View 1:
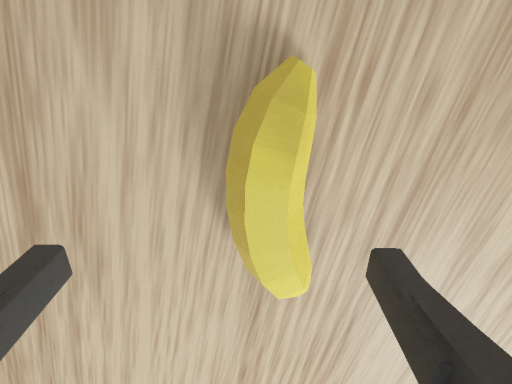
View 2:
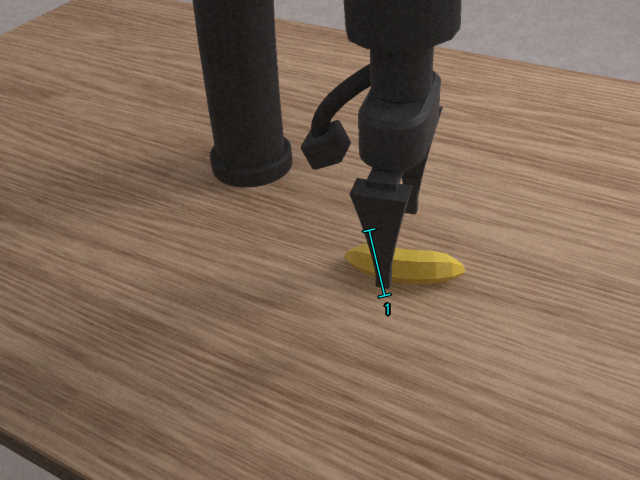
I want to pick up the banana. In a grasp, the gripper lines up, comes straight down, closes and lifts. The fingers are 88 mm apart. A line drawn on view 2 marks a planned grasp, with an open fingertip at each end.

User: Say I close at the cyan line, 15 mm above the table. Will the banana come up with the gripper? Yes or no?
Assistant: No

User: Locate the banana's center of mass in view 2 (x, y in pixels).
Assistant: [402, 264]
